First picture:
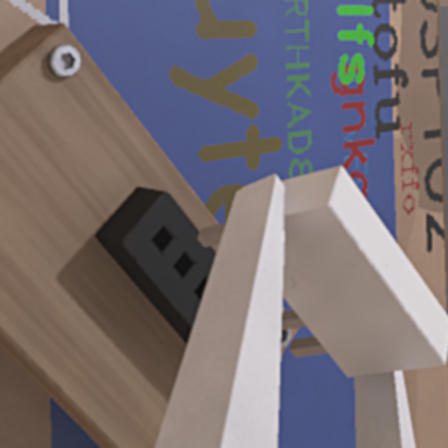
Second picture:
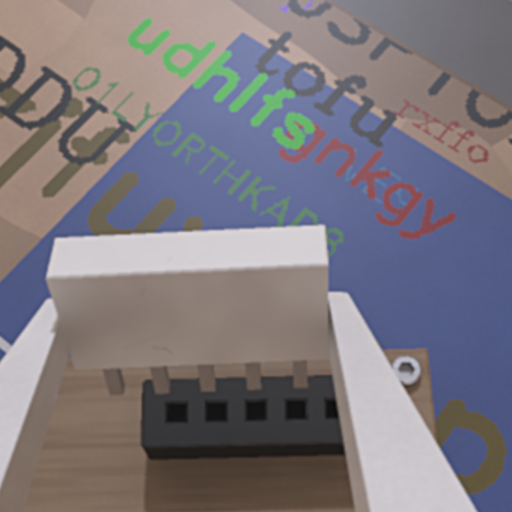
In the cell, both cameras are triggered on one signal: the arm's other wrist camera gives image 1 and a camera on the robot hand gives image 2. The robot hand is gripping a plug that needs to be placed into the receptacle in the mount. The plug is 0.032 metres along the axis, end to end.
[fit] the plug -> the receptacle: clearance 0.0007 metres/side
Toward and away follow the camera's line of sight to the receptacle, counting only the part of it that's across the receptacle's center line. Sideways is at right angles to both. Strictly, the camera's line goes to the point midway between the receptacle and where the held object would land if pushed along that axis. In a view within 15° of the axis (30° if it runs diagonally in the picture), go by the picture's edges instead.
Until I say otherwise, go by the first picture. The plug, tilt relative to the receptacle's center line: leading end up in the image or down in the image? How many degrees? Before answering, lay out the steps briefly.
Leading end at (250, 295)
30 mm back along its center line: (387, 269)
If it were straight, that would be at (366, 329)
The difference has a component of 64.7 px up in the image
At about 6.22 px/mm, that's 64.7 / 6.22 = 10.4 mm
Its tail end leans asin(10.4 / 30) = 20° that way, so its leading end points down in the image
So: Down, 20 degrees
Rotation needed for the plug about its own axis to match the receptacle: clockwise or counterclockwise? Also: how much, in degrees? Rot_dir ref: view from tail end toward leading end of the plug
0 degrees
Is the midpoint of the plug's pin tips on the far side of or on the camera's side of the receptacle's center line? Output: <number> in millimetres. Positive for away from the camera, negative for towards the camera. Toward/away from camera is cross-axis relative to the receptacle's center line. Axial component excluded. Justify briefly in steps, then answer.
The first picture: leading end at (250, 295), receptacle at (205, 290)
The second picture: leading end at (208, 386), receptacle at (256, 410)
Let g be the gap along the axis, d the offset away from the first picture's camera, and s the offset downward in the first picture
s ≈ -1.6 mm
In the first picture it looks 8.3 mm out along the axis: 0.63 g + 0.78 d = 8.3
In the second picture it looks -8.1 mm across the axis (right is positive): 0.91 d + 0.41 s = -8.1
Solving: g = 23.3 mm, d = -8.2 mm
So: -8.2
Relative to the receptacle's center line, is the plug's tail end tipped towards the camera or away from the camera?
Away
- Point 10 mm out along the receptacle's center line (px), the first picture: (235, 299)
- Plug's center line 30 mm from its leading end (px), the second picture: (188, 258)
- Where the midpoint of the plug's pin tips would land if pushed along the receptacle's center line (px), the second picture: (216, 421)
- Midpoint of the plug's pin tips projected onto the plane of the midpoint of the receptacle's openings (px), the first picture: (178, 274)
